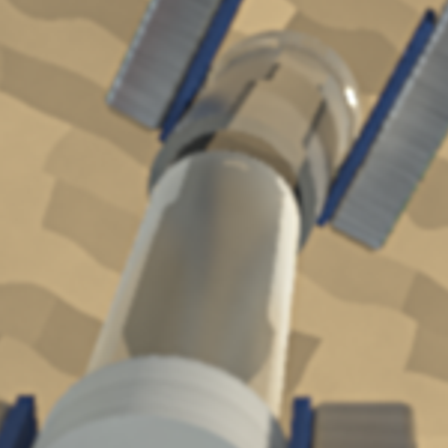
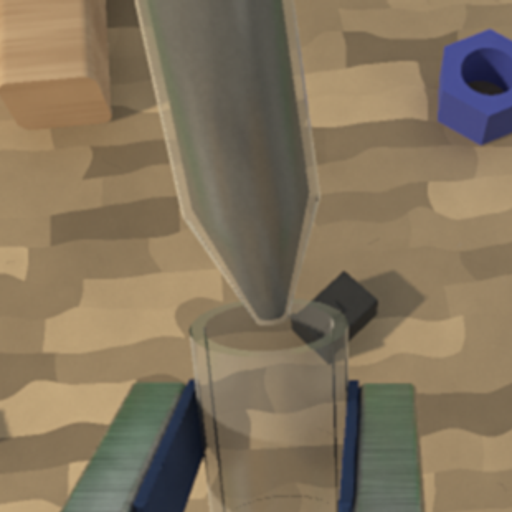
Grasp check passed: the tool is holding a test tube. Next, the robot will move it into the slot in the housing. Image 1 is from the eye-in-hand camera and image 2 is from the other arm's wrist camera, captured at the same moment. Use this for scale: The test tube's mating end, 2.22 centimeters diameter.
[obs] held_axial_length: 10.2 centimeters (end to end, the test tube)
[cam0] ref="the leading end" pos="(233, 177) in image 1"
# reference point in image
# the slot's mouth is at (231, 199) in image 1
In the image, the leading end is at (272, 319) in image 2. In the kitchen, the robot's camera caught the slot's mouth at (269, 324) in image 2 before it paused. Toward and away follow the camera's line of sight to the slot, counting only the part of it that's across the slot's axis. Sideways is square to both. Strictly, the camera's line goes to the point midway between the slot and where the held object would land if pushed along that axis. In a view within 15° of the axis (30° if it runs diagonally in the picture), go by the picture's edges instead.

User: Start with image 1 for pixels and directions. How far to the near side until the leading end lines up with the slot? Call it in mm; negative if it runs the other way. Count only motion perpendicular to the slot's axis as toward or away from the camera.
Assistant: -4.5
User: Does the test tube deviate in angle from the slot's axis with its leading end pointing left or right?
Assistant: Left
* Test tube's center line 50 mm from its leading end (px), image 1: (202, 309)
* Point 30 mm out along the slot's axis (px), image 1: (194, 266)
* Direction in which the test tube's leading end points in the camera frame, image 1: [0.01, -0.47, 0.88]
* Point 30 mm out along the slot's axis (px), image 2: (257, 151)
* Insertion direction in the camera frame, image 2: [0.00, 0.89, 0.46]
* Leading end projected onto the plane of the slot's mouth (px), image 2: (273, 335)
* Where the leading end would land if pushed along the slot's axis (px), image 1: (237, 171)
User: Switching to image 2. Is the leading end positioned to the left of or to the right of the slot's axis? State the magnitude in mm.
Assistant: Right, 0.6 mm
